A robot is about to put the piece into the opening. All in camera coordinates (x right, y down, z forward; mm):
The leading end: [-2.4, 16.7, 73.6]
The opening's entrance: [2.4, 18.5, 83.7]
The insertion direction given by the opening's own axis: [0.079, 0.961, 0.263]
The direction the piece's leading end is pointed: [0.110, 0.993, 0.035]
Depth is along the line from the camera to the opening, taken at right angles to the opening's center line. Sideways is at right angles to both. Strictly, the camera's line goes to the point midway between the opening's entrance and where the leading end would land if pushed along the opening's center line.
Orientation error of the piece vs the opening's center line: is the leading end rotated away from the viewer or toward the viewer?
toward
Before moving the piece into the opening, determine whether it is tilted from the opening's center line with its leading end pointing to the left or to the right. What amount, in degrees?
1.4° right
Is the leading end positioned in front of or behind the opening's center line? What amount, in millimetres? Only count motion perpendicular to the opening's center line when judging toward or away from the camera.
9.1 mm in front
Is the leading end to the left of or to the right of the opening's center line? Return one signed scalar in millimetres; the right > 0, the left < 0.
-4.8
